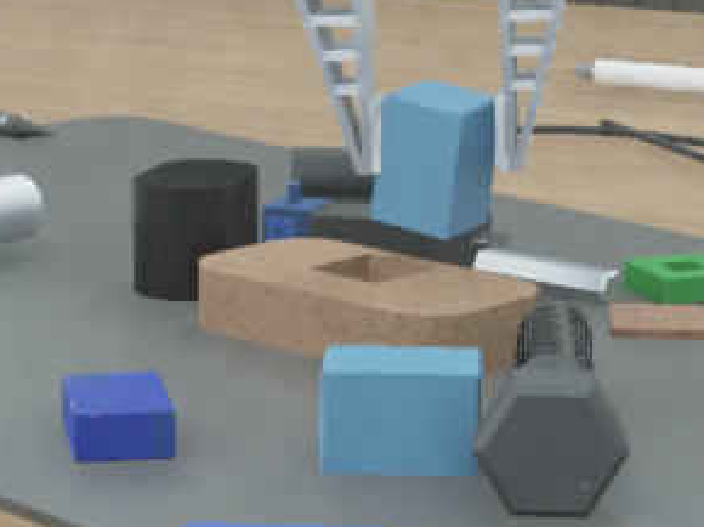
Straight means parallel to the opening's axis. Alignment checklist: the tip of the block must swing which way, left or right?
right
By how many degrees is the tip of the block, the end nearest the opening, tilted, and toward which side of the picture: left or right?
6.0° to the left
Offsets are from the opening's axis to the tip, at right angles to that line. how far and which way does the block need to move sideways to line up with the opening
13 mm left
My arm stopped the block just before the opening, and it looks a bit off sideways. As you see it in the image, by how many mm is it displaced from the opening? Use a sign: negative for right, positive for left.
-13 mm
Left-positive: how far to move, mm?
13 mm
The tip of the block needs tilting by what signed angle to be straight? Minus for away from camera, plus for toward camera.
+5.4°
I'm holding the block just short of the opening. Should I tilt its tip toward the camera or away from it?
Toward the camera.
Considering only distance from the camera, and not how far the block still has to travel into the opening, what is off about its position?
It is too far from the camera
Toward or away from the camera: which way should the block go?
Toward the camera
